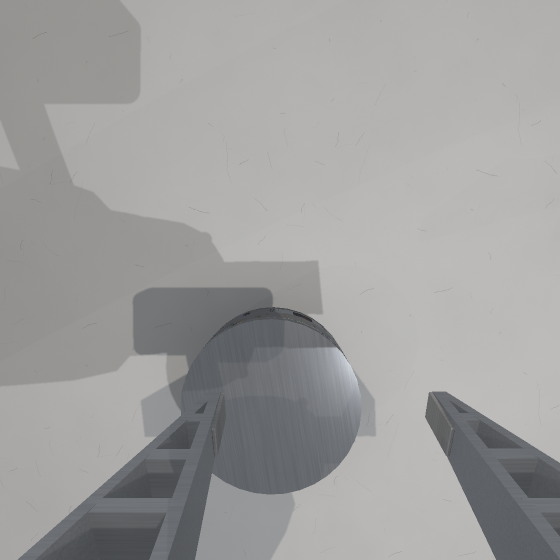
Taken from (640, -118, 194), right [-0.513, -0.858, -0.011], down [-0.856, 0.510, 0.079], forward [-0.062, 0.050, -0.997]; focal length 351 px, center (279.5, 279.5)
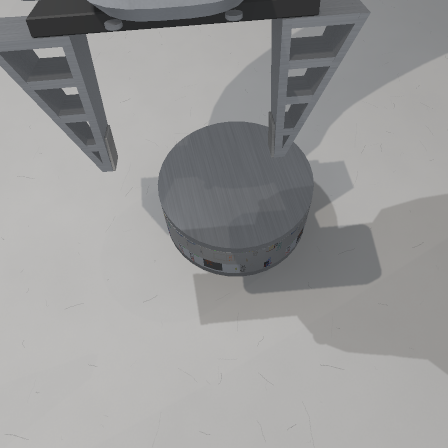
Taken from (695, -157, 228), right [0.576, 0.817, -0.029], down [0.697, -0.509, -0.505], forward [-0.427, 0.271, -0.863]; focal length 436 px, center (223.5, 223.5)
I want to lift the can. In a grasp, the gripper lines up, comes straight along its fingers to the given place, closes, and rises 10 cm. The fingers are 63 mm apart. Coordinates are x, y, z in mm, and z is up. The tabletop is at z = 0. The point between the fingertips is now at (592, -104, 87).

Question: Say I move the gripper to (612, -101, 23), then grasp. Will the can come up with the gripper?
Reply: No.

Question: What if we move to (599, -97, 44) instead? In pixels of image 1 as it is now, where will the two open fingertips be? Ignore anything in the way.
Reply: (219, 355) and (363, 354)

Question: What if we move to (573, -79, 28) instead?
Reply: (222, 411) and (351, 410)

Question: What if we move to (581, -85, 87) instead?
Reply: (192, 463) and (390, 463)
